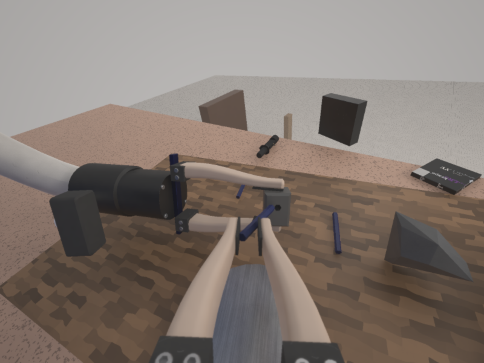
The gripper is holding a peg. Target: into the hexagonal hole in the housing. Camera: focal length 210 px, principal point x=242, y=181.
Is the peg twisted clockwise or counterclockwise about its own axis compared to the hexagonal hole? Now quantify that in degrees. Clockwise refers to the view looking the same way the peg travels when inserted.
Can't tell exactly from this view: probably between 1 deg counterclockwise and 37 deg counterclockwise. A closer look or another angle would help.
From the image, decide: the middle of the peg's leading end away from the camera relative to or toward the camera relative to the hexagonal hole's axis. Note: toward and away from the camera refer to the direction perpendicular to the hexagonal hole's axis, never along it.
Toward
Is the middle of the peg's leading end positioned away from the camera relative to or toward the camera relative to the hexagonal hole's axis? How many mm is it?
Toward, 3.5 mm
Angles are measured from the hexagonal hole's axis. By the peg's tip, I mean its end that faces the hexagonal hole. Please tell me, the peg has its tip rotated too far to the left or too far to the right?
Too far to the right.
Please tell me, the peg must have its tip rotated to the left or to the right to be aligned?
To the left.
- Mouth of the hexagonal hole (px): x=277, y=207
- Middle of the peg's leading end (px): x=271, y=207
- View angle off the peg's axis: 30 deg
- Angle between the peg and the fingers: 26 deg
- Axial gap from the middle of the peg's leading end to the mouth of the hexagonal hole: 4.3 mm
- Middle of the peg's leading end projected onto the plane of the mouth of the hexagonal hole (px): x=271, y=206
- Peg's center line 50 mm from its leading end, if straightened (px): x=277, y=234
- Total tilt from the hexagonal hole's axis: 26 deg
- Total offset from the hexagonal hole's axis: 6.8 mm
